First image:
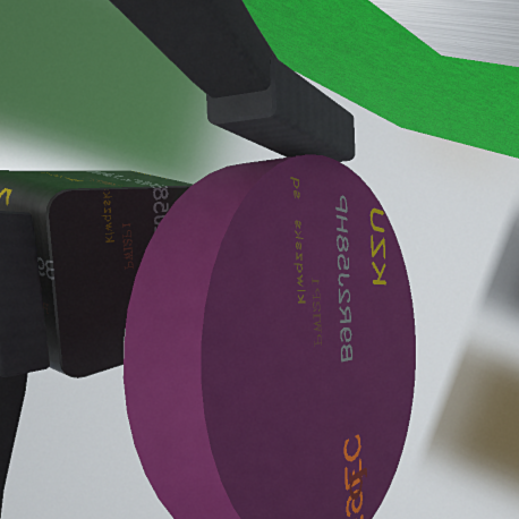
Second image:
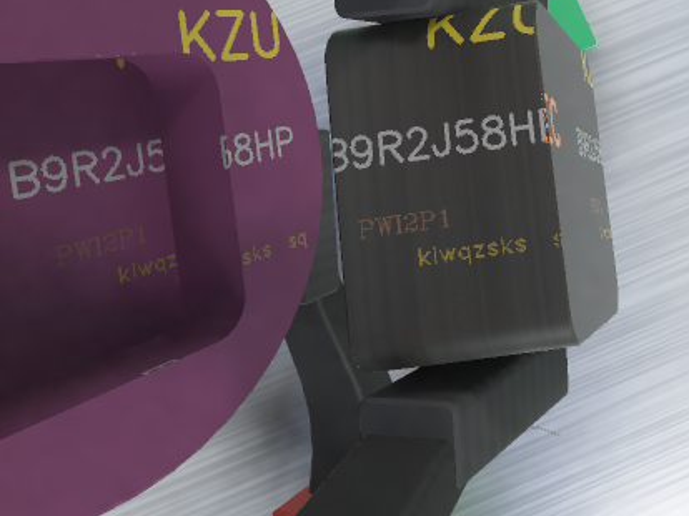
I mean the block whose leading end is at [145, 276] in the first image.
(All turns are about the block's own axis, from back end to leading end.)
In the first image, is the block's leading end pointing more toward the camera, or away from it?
toward

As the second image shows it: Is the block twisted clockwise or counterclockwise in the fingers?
clockwise

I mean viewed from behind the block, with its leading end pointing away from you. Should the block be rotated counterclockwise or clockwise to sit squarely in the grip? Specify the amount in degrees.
8° counterclockwise

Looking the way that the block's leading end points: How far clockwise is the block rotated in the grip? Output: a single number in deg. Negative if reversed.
8

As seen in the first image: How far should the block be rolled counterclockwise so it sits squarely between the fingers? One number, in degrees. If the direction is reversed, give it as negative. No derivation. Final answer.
-8
